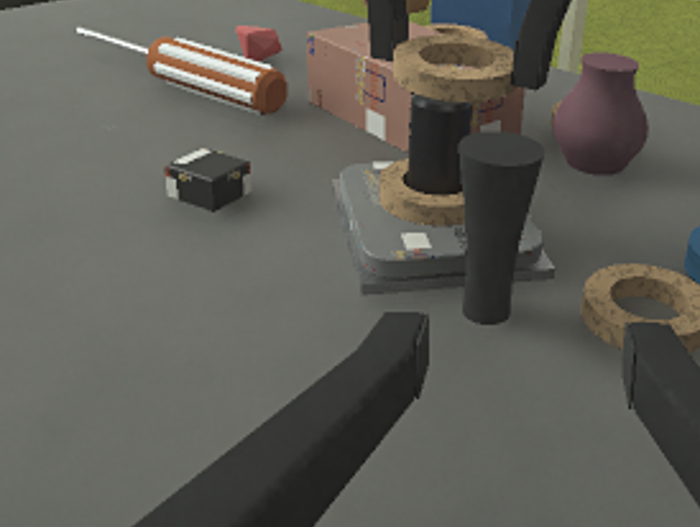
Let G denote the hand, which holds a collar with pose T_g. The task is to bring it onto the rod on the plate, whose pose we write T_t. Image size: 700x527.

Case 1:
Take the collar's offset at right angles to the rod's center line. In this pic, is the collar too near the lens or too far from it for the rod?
Too near

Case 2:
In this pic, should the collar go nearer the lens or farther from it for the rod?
Farther

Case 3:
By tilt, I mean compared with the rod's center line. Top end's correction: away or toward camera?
away

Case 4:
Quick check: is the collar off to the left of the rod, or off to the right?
It's off to the right.

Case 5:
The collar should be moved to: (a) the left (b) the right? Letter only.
a

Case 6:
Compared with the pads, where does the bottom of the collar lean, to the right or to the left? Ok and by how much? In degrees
left, 1 deg

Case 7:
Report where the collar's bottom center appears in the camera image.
(456, 78)

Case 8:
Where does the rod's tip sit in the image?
(442, 95)

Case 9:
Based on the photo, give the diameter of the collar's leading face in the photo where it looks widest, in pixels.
125 px

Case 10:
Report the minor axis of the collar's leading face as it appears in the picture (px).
45 px

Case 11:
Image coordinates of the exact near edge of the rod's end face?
(441, 104)

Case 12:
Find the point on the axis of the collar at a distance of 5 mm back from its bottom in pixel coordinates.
(457, 63)

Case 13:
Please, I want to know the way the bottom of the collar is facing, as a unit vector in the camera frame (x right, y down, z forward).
[-0.09, 0.88, 0.47]

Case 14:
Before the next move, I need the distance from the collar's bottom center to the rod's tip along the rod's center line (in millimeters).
10 mm

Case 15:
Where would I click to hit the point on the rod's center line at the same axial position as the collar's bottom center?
(444, 68)

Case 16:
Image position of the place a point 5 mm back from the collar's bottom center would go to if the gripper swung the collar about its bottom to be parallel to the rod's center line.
(457, 63)

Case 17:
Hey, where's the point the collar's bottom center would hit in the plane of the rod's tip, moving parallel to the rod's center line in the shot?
(454, 105)
